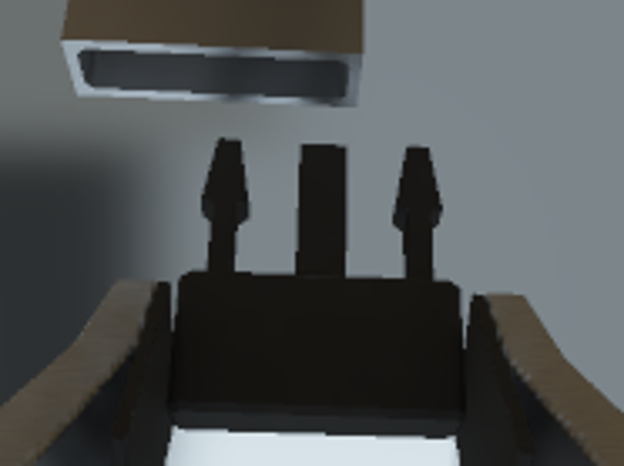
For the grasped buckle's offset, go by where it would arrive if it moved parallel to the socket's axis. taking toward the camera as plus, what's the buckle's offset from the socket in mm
-15.2 mm
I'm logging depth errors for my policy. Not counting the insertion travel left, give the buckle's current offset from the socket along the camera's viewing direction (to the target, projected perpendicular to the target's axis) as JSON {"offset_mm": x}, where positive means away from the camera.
{"offset_mm": 15.2}
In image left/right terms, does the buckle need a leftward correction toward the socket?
Yes
